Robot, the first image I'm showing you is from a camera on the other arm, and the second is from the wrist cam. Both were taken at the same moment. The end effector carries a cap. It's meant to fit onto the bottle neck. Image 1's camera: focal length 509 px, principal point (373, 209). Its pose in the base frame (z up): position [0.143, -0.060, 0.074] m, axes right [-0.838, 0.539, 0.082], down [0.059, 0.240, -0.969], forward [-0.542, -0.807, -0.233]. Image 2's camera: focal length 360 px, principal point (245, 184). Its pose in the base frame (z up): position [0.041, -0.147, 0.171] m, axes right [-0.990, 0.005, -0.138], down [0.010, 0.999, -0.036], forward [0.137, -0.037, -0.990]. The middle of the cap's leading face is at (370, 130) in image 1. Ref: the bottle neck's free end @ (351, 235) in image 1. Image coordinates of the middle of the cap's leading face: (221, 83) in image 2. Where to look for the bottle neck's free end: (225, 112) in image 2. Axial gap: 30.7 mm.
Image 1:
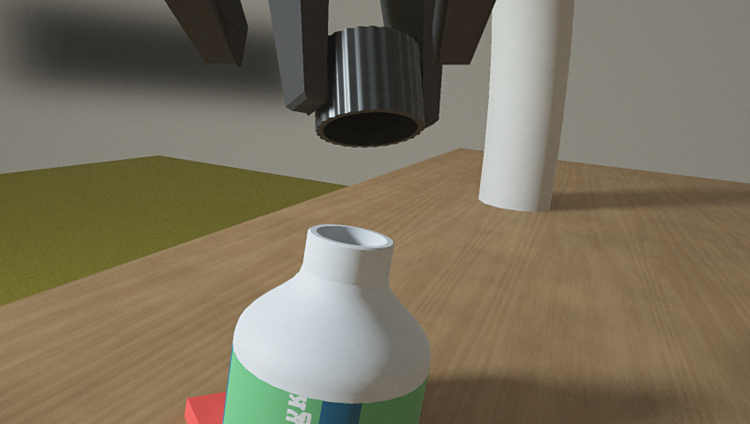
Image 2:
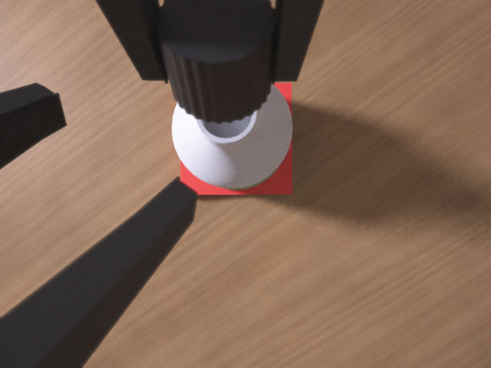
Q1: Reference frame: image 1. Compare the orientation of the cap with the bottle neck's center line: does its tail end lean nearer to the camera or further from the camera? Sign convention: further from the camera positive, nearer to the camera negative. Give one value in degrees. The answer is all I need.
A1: 22
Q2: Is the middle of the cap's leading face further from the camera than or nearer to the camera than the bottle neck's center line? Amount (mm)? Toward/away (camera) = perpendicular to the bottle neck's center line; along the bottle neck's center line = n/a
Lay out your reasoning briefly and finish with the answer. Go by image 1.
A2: Image 1: leading end at (370, 130), bottle neck at (351, 235)
Image 2: leading end at (221, 83), bottle neck at (225, 112)
Let g be the gap along the axis, d the offset away from image 1's camera, and s the offset to the right in image 1
s ≈ 0.3 mm
In image 1 it looks 30.4 mm out along the axis: 0.97 g + 0.23 d = 30.4
In image 2 it looks 2.0 mm across the axis (right is positive): 0.8 d + 0.6 s = 2.0
Solving: g = 30.8 mm, d = 2.3 mm
Final answer: 2.3 mm further
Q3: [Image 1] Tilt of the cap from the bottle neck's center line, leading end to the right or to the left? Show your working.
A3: Leading end at (370, 130)
20 mm back along its center line: (366, 65)
If it were straight, that would be at (382, 58)
The difference has a component of 14.4 px to the left
At about 3.51 px/mm, that's 14.4 / 3.51 = 4.1 mm
Its tail end leans asin(4.1 / 20) = 12° that way, so its leading end points to the right
Final answer: right
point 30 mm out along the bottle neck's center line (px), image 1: (368, 132)
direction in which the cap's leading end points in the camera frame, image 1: [0.05, 0.98, -0.20]
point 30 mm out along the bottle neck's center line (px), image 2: (217, 89)
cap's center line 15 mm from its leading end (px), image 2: (218, 44)
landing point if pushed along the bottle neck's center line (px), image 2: (229, 107)
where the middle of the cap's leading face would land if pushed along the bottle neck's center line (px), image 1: (353, 233)
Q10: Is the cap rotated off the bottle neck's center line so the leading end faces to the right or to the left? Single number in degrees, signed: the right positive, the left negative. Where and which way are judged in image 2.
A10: -1
